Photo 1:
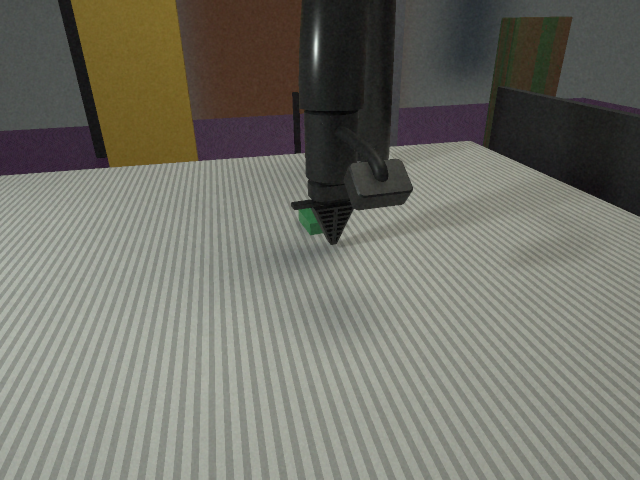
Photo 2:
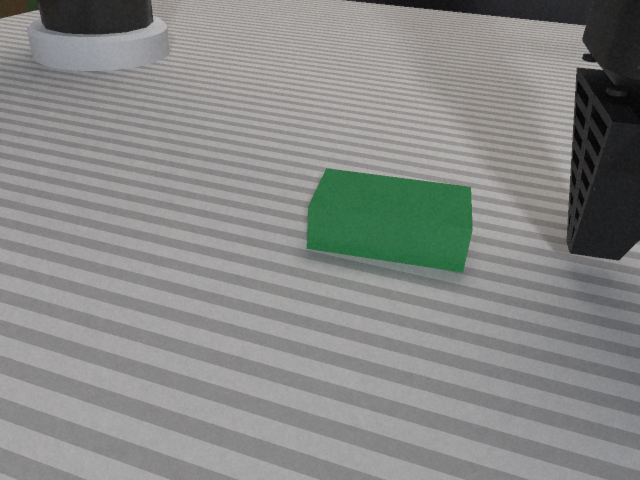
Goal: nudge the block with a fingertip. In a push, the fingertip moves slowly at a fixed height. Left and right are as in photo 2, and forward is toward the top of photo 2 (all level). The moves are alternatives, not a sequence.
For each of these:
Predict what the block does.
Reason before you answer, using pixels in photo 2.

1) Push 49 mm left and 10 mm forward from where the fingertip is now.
Center of mass: [390, 217]
Path: [592, 250] to [440, 229]
Looking along the push, its line passes 1 mm left of the center of mass.
That leaves almost no lever to turn it.
Answer: It slides along with almost no turn.

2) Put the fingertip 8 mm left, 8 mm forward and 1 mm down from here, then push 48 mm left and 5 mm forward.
Center of mass: [390, 217]
Path: [559, 239] to [419, 227]
The line of the push goes through the center of mass.
That leaves almost no lever to turn it.
Answer: It slides along with almost no turn.

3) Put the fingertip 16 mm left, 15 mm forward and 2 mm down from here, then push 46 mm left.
Center of mass: [390, 217]
Path: [529, 231] to [402, 227]
The line of the push goes through the center of mass.
That leaves almost no lever to turn it.
Answer: It slides along with almost no turn.

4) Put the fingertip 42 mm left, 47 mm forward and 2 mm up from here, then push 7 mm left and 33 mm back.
Center of mass: [390, 217]
Path: [441, 176] to [439, 217]
Looking along the push, its line passes 17 mm left of the center of mass.
Pushing on the left turns it clockwise.
Answer: It slides, and turns clockwise by about 25° (seen from above).

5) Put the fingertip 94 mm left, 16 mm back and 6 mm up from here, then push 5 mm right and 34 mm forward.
Center of mass: [390, 217]
Path: [310, 253] to [327, 199]
Looking along the push, its line passes 23 mm left of the center of mass.
Pushing on the left turns it clockwise.
Answer: It slides, and turns clockwise by about 30° (seen from above).
